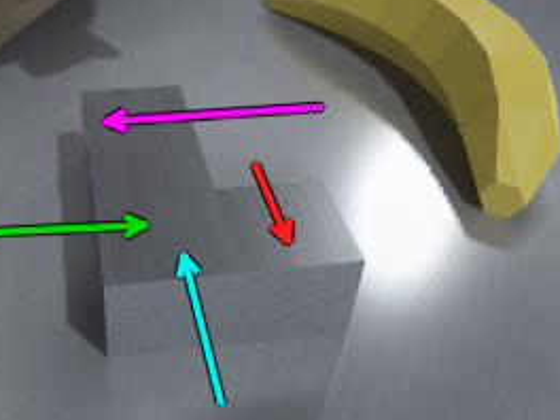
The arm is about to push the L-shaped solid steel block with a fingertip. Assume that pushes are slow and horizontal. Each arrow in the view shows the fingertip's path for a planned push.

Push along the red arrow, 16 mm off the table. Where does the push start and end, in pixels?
From (255, 165) to (288, 240)

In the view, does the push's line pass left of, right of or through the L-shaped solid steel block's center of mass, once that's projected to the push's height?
Right of it

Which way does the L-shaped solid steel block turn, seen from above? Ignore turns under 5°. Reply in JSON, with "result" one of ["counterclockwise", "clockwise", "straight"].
{"result": "clockwise"}
